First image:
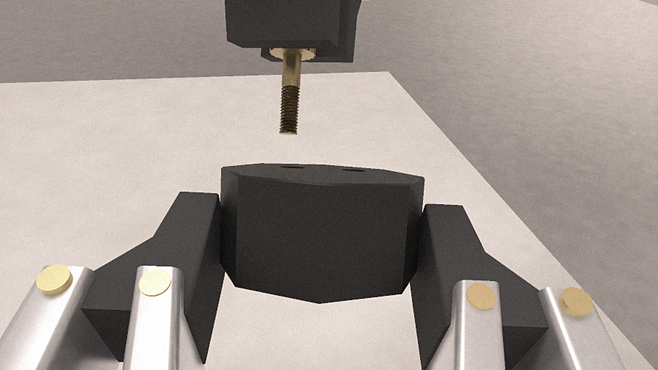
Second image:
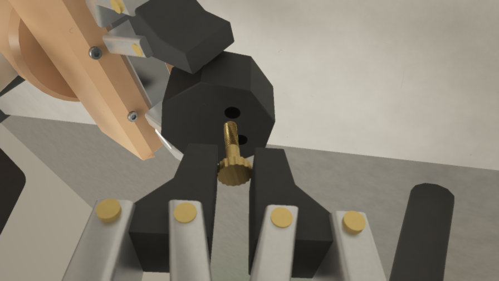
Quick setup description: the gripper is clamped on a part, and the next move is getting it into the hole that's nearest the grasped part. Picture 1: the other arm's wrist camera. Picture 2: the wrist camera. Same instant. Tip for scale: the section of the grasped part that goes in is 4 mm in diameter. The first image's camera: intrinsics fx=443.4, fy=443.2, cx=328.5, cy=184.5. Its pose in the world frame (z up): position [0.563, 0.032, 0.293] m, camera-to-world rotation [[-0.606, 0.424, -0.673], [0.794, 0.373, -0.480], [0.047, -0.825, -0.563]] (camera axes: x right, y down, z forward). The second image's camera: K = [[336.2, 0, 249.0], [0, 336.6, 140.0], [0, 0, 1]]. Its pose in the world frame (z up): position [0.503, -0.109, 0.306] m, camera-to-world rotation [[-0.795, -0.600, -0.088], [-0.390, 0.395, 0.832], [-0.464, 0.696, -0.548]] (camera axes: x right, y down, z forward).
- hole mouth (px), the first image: (292, 167)
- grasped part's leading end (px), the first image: (288, 134)
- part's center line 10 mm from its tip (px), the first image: (290, 86)
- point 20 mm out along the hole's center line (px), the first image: (296, 70)
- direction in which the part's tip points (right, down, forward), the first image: [-0.05, 1.00, 0.00]
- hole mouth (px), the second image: (232, 112)
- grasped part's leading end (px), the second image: (230, 125)
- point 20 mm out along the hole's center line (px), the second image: (229, 160)
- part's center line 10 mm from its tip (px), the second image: (232, 149)
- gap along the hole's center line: 0.69 cm
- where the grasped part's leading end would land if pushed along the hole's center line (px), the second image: (231, 110)
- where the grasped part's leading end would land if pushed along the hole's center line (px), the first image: (286, 167)
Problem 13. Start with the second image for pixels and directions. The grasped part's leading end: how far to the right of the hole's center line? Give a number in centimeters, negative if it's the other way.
-0.05
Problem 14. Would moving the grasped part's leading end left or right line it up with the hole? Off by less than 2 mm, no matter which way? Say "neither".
neither
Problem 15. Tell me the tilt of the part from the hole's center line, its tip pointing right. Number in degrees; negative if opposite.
-7
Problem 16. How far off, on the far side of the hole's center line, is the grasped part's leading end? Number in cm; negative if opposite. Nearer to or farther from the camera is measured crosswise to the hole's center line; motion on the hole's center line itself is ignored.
-0.11
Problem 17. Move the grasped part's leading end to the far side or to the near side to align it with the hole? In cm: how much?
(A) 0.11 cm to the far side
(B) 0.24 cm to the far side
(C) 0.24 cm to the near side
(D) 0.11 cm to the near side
A
